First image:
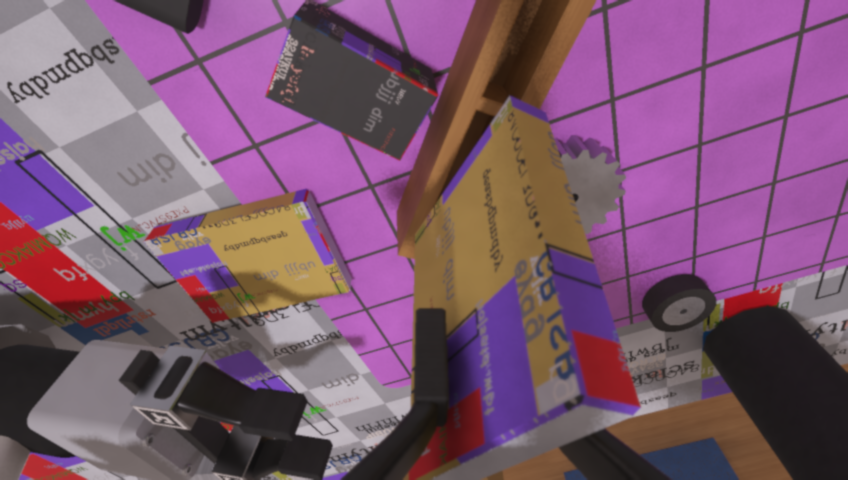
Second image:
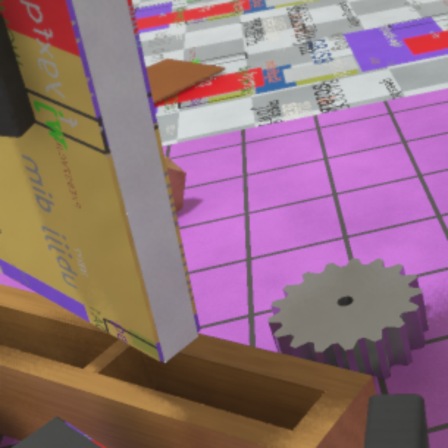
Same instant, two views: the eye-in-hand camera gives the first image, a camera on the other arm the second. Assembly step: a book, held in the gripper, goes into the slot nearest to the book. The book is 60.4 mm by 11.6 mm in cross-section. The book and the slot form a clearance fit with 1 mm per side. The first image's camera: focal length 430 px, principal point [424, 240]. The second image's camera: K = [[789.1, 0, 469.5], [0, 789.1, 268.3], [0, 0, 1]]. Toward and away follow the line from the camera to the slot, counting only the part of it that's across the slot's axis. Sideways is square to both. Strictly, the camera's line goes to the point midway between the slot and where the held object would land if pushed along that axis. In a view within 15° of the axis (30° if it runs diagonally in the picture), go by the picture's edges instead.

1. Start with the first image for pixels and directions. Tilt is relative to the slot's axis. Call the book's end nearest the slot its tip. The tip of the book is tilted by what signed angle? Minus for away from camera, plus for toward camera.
+8.9°
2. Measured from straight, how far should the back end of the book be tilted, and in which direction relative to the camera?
8.9°, toward the camera
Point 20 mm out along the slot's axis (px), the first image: [468, 217]
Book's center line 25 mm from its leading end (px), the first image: [477, 238]
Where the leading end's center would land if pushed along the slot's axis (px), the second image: [127, 384]
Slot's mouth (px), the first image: [460, 188]
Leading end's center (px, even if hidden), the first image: [471, 179]
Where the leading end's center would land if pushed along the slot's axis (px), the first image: [459, 141]
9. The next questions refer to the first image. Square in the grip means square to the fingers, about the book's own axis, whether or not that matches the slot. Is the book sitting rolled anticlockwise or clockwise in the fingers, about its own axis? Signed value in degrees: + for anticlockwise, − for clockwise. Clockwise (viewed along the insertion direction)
-26.2
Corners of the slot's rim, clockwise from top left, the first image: [476, 110], [510, 122], [447, 250], [418, 244]
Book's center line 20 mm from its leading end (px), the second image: [63, 227]
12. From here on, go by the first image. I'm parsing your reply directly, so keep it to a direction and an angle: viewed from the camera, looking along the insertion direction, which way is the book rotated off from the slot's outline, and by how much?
clockwise 5.3°
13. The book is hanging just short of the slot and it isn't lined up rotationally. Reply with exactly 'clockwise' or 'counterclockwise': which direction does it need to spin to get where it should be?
counterclockwise
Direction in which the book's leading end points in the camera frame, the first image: [0.01, -0.75, 0.66]
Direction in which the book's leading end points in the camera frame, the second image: [-0.07, 0.77, 0.64]
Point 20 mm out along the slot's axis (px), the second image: [180, 316]
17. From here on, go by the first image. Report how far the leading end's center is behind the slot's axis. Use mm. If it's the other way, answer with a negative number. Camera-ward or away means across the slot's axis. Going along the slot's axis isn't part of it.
-20
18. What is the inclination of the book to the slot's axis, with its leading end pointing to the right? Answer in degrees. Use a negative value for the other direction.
7.2
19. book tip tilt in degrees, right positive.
7.2
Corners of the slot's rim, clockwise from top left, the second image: [96, 371], [134, 338], [324, 388], [291, 428]
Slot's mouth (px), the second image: [206, 379]
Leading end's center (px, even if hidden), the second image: [85, 296]
